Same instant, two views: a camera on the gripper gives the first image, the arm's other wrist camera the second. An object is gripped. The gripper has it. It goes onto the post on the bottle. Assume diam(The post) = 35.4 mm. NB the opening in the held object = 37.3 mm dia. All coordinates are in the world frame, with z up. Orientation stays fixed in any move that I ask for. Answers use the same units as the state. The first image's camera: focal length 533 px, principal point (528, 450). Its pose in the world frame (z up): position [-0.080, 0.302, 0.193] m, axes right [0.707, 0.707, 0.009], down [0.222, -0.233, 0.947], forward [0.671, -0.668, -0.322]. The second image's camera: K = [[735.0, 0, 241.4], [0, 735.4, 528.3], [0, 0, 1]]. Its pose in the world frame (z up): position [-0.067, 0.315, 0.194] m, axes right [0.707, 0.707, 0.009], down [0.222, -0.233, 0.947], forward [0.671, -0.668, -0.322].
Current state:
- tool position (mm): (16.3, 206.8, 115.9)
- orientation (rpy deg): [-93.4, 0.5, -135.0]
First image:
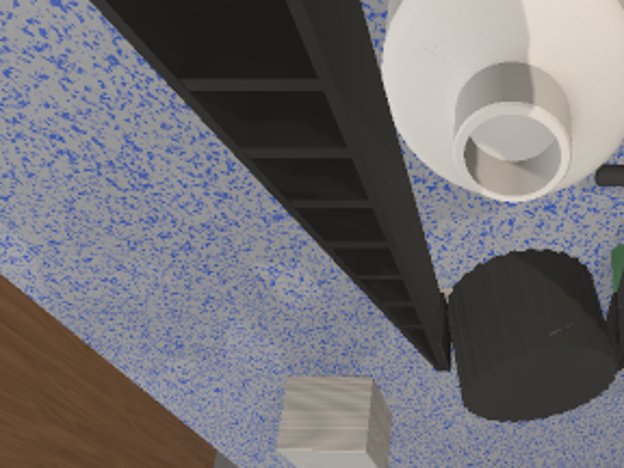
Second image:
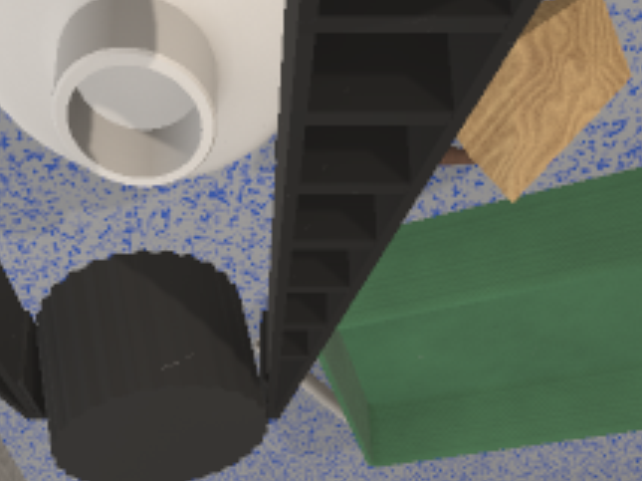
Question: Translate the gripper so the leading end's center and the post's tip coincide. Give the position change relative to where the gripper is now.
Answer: (-5.8, 2.9, -45.3)
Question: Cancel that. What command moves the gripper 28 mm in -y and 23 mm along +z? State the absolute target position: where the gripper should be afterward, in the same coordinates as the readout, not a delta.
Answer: (16.3, 178.8, 138.9)
